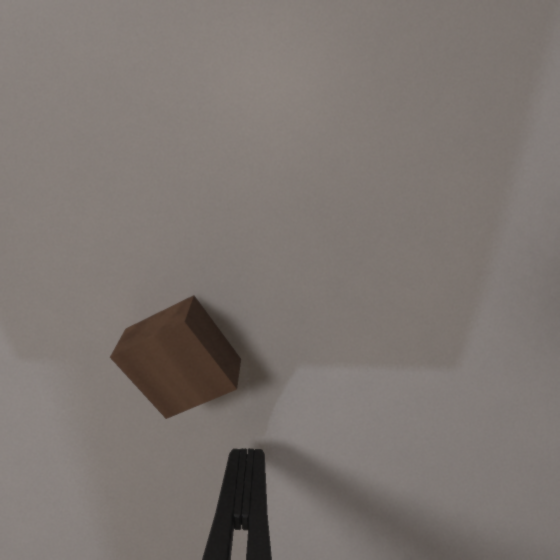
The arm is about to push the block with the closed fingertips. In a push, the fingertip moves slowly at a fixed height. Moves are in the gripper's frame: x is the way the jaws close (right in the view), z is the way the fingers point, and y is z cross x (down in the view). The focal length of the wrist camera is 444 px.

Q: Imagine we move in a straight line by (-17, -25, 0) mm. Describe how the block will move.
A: It slides, and turns clockwise by about 25° (seen from above).
